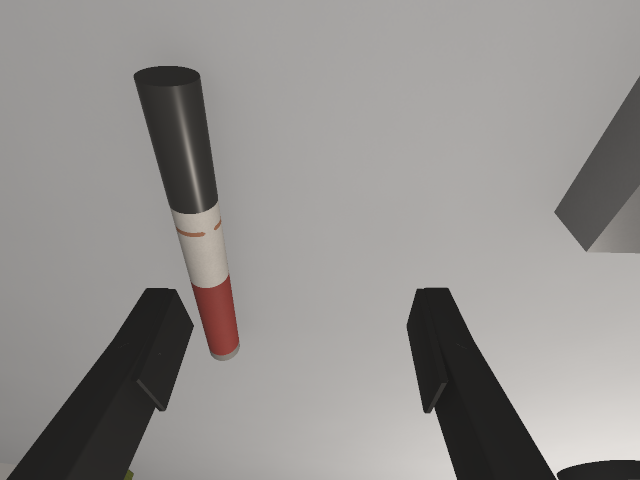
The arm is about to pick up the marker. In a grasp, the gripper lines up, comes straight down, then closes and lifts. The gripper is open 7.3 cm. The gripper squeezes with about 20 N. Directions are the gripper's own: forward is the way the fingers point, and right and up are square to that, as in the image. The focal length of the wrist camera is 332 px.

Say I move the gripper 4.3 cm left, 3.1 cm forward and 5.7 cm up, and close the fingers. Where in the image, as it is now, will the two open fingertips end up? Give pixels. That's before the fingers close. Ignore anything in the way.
(8, 94) and (268, 90)

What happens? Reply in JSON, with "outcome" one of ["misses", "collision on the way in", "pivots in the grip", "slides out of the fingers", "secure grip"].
{"outcome": "secure grip"}
